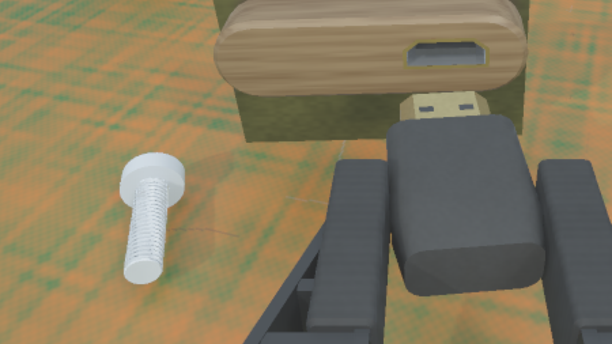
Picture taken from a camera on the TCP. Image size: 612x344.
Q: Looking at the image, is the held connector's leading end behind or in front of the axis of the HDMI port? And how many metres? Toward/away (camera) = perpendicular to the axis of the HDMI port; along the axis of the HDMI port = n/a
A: 0.001 m in front
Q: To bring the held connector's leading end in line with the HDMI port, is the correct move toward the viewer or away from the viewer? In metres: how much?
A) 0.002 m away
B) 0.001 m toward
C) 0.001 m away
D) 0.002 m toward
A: C
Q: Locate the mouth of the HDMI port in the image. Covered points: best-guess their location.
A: (445, 53)
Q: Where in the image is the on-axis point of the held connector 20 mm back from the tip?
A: (460, 193)
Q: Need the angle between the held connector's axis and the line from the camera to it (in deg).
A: 38
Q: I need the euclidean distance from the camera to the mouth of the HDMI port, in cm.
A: 11.5 cm
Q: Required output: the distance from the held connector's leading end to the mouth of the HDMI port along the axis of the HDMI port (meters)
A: 0.016
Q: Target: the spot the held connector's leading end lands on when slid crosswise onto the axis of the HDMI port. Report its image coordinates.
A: (448, 107)
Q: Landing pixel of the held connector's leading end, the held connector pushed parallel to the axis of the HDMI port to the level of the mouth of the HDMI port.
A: (441, 49)
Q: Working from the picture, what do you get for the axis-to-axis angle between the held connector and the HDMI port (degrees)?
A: 5
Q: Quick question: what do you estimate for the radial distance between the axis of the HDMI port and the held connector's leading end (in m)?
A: 0.001
